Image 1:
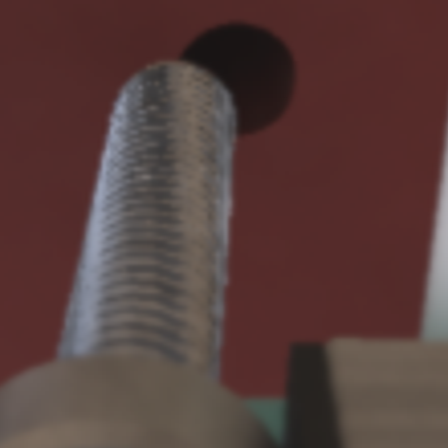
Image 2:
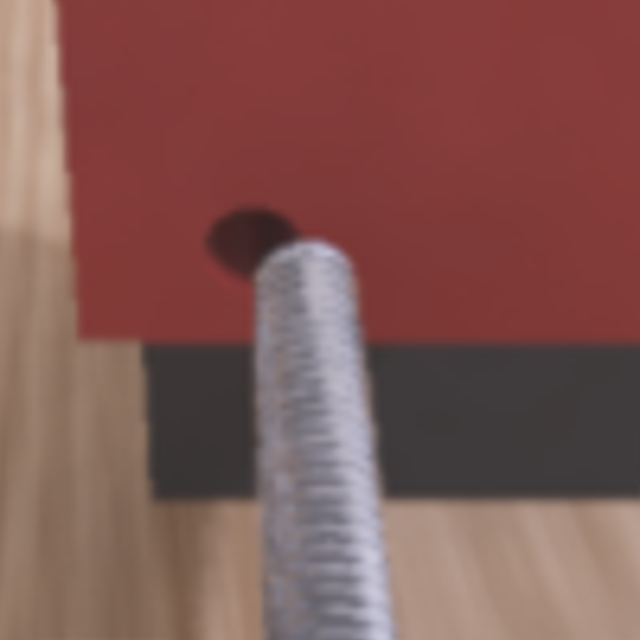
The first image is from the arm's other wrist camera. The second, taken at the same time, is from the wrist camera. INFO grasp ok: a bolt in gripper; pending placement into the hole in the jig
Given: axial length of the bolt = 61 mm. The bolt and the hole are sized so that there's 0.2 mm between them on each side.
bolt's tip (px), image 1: x=174, y=115
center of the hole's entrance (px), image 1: x=235, y=80
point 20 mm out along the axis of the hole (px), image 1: x=248, y=193
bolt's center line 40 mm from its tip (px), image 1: x=138, y=370
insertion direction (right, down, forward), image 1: [-0.01, -0.54, 0.84]
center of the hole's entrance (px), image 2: x=254, y=251
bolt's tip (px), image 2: x=304, y=282
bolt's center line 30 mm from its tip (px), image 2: x=322, y=533
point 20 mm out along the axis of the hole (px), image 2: x=241, y=386
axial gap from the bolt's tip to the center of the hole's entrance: 5.8 mm
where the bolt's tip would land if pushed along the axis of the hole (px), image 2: x=306, y=246
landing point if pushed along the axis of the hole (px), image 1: x=173, y=85
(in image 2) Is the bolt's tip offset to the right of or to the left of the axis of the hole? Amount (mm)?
right, 5.2 mm
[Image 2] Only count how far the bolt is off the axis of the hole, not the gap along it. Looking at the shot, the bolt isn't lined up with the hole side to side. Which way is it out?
Right
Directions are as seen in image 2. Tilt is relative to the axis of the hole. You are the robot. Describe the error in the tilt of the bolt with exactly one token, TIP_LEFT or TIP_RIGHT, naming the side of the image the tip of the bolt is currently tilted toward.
TIP_LEFT
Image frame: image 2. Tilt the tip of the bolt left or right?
Right
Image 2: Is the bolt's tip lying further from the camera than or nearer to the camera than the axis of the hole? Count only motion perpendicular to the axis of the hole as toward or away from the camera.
nearer
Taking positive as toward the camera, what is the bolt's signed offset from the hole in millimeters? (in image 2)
+0.9 mm
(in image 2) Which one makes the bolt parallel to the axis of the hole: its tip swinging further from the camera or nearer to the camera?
further
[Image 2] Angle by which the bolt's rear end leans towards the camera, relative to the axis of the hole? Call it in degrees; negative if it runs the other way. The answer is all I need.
-2
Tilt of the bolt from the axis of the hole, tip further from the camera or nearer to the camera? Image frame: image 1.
further
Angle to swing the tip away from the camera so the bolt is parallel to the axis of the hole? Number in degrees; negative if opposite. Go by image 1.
-3
